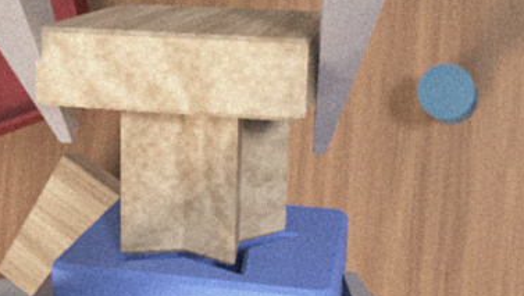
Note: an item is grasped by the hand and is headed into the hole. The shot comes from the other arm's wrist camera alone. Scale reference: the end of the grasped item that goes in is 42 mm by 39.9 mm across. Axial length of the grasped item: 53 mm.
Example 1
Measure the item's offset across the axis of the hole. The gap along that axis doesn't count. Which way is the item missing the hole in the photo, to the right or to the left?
It's missing it to the left.
